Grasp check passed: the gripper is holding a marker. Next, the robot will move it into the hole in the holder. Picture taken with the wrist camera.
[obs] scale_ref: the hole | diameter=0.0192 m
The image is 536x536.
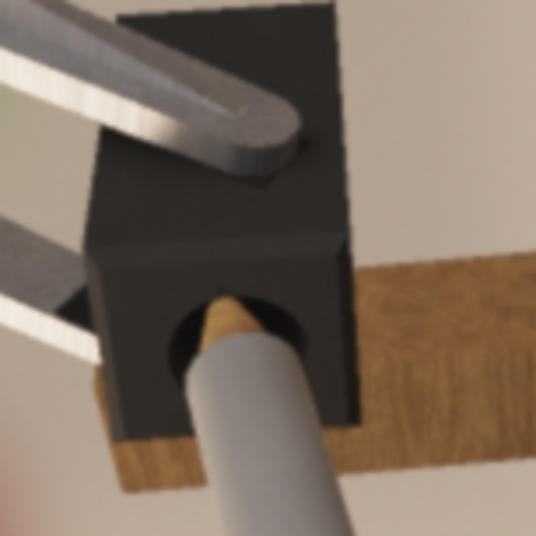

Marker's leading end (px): (219,291)
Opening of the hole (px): (239,356)
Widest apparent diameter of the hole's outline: 143 px
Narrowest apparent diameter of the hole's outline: 118 px
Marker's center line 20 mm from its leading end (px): (244,380)
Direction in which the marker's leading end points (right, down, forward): [-0.19, -0.60, 0.78]
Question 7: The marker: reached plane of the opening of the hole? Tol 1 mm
No
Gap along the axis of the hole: 10.1 mm
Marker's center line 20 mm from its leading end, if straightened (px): (215,384)
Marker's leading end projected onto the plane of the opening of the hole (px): (220,248)
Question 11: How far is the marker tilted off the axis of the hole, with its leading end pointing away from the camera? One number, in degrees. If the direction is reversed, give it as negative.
+1
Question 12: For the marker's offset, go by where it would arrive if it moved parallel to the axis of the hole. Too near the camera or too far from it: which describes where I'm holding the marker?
Too near the camera.
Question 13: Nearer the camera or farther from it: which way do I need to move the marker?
Farther from it.
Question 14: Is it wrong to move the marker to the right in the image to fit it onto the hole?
No
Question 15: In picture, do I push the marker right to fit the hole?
Yes
